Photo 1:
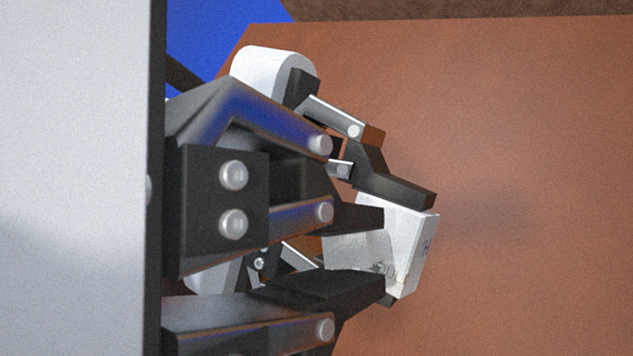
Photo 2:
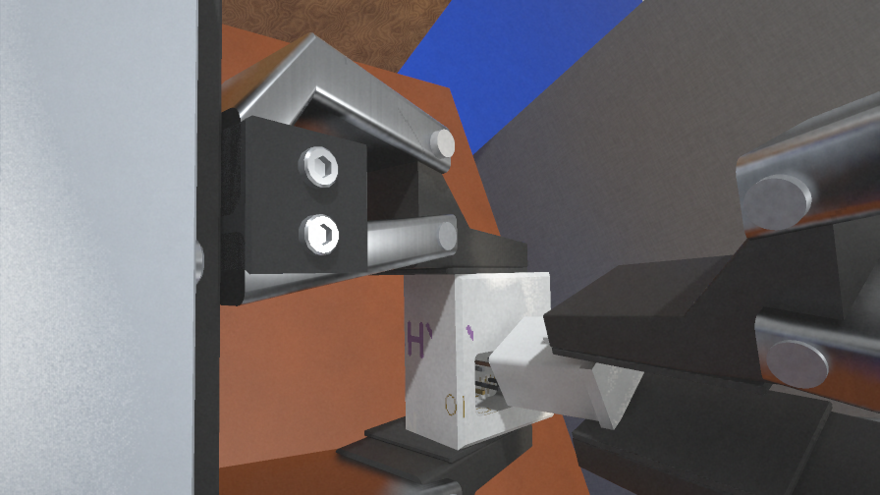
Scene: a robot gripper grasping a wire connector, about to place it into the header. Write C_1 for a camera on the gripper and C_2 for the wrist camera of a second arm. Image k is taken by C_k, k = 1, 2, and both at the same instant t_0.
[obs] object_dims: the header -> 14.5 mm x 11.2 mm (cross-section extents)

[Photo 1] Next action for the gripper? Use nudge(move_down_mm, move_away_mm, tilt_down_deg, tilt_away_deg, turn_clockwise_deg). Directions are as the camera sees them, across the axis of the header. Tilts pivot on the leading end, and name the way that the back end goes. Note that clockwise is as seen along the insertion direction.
nudge(1.9, 3.7, 0, 5, 28)

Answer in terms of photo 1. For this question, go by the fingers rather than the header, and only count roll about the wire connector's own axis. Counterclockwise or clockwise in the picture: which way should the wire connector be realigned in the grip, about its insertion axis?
clockwise
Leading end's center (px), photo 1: (371, 244)
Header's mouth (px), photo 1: (366, 251)
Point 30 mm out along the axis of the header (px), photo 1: (316, 262)
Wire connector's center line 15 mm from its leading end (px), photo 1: (352, 248)
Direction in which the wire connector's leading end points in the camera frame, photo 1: [0.54, 0.08, 0.84]
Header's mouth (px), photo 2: (502, 379)
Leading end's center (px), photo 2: (516, 359)
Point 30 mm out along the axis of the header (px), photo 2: (664, 414)
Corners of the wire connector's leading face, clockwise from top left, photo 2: (524, 314), (542, 360), (507, 408), (486, 358)
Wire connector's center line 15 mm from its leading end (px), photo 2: (590, 365)
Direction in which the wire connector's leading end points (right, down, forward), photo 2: [-0.71, 0.10, 0.70]
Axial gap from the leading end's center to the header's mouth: 1.9 mm
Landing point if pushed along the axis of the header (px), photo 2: (508, 358)
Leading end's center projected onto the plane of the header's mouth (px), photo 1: (373, 244)
